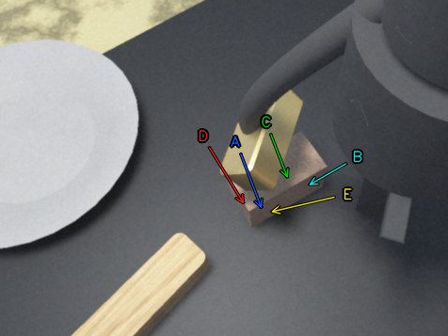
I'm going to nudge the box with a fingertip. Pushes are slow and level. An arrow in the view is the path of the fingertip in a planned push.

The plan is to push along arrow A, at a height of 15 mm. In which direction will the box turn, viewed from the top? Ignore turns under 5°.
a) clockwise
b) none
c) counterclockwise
c
